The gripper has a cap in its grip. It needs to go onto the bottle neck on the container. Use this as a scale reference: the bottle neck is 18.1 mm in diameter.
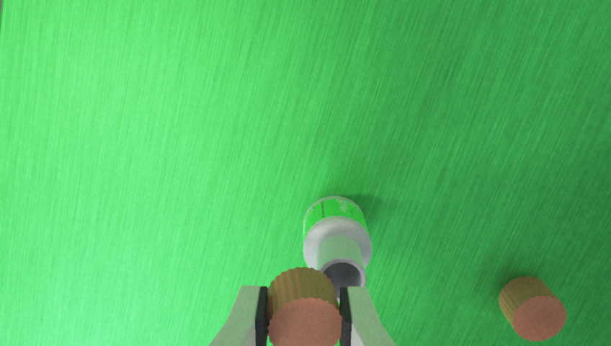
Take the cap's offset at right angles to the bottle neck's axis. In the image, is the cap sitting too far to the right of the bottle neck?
No
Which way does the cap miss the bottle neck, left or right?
left
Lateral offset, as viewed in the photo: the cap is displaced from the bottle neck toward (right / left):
Left
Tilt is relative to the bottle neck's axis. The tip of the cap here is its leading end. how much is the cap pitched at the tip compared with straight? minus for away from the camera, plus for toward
+5°
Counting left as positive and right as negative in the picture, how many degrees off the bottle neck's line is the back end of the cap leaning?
-6°
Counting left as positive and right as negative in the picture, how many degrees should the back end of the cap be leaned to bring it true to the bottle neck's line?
6°
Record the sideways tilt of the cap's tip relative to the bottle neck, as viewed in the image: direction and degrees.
Left, 6°
